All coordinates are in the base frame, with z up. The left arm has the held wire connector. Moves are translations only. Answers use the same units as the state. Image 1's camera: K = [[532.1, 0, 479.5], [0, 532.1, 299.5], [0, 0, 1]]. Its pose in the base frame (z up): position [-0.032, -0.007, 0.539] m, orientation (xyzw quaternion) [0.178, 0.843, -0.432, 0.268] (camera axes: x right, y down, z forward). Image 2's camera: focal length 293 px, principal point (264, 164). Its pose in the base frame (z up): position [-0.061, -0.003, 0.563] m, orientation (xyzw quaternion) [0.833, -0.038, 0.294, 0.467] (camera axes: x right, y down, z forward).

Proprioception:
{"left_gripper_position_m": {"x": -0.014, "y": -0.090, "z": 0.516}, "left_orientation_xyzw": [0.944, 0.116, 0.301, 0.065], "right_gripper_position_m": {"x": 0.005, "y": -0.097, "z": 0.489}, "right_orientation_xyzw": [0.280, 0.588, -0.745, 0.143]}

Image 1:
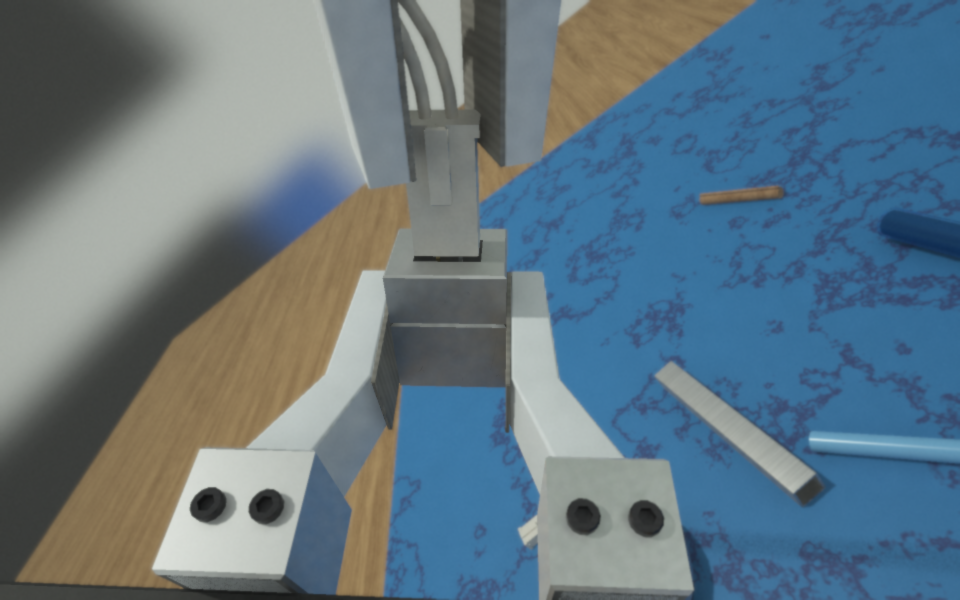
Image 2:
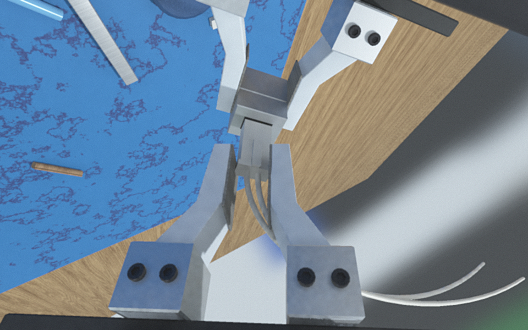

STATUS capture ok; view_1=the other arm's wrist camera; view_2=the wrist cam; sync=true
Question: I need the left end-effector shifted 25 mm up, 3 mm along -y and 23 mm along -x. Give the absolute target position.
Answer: {"x": -0.037, "y": -0.093, "z": 0.541}

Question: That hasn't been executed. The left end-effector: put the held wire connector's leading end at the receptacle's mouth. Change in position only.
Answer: {"x": 0.000, "y": 0.000, "z": -0.001}
